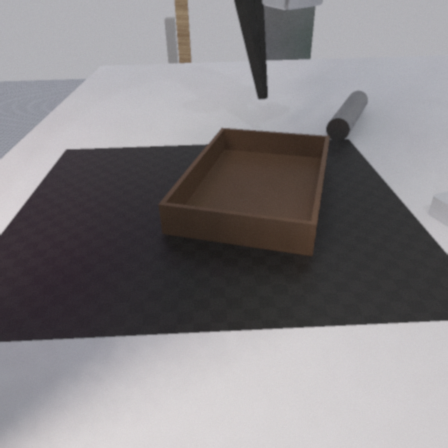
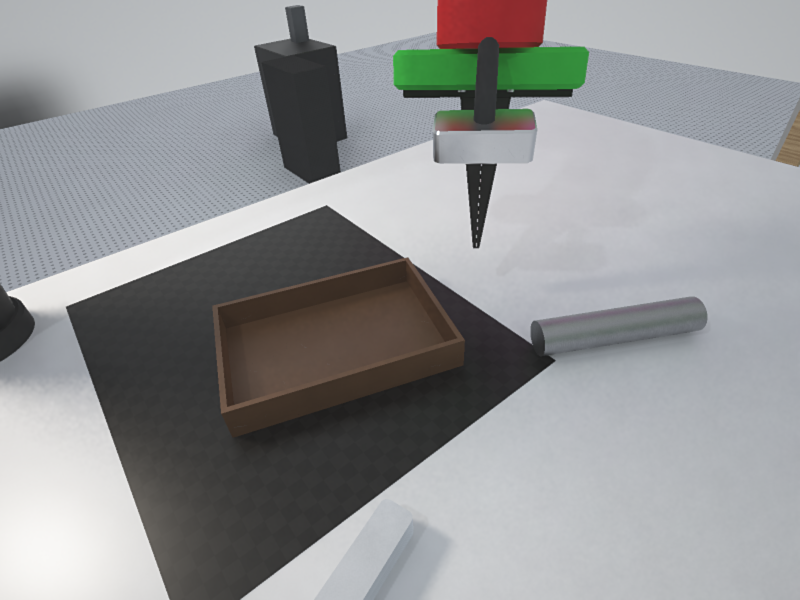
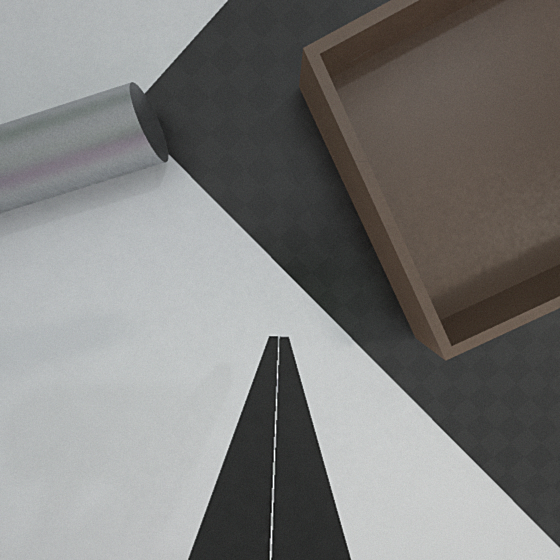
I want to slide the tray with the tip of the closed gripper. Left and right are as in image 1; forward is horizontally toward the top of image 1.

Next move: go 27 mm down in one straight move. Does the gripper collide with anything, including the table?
No
